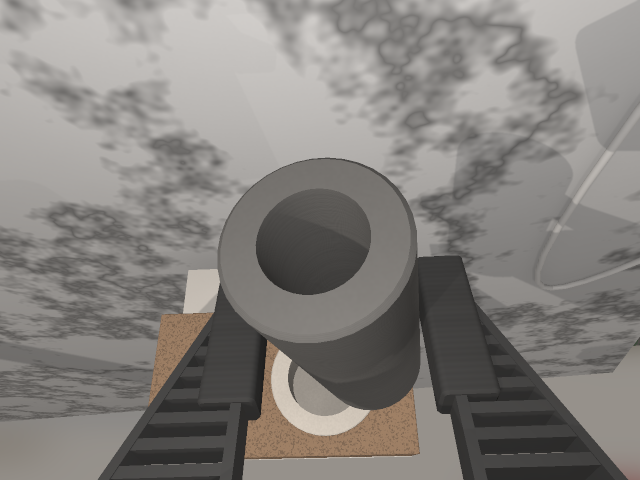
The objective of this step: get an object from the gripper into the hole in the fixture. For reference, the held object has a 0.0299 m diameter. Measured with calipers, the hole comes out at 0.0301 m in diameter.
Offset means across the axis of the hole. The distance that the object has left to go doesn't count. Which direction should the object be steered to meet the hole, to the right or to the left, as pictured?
It should be steered to the left.
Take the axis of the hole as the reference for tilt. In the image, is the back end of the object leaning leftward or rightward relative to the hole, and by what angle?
Leftward, 8°
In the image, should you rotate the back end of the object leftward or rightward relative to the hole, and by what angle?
Rightward, 8°
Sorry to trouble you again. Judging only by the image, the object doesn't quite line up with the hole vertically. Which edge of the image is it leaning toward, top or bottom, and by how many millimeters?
Bottom, 4.0 mm
